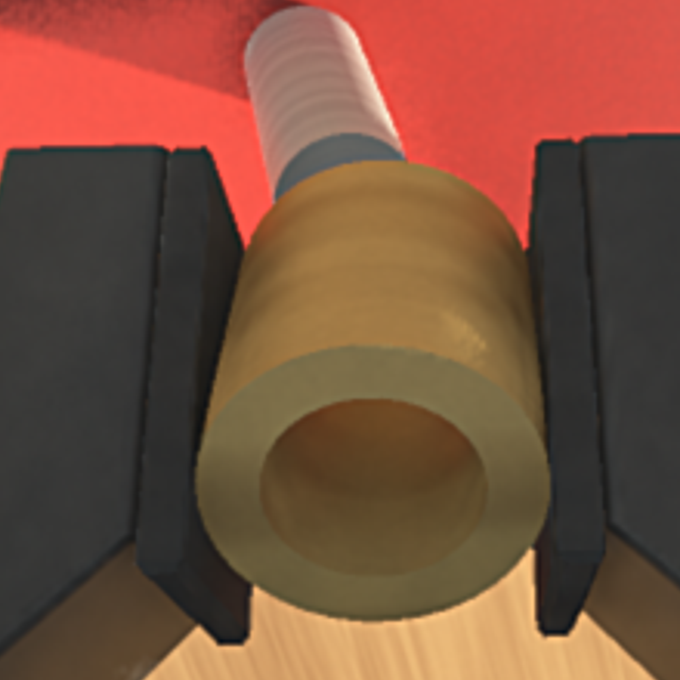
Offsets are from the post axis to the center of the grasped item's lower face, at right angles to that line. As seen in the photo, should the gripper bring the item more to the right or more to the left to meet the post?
It should bring it more to the left.
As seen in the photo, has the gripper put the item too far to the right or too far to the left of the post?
It has put it too far to the right.
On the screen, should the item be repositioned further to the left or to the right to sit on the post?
It should be repositioned further to the left.
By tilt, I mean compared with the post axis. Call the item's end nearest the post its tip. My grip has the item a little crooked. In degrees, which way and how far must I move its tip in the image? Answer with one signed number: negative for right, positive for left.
12°
